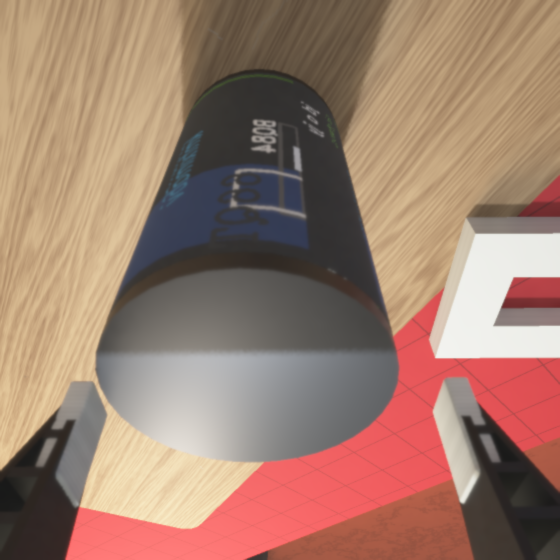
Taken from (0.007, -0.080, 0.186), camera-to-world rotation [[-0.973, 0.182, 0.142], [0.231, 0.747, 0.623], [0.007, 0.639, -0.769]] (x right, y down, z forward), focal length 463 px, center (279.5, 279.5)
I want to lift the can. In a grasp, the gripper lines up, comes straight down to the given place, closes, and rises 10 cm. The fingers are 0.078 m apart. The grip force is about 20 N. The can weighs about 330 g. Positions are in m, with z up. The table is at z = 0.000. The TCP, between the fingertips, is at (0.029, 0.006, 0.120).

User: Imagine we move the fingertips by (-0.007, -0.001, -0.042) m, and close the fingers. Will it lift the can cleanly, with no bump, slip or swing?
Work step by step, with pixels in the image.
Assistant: Open fingertips: (164, 276) and (424, 273)
Their height above the table: 0.079 m
Way in: a finger hits the can at (132, 412).
Answer: No

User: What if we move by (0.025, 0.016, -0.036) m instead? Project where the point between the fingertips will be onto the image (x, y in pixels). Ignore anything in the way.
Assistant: (207, 344)

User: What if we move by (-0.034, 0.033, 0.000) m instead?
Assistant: (422, 451)

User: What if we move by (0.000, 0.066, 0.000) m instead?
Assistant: (319, 517)

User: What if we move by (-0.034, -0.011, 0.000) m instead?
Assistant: (417, 340)
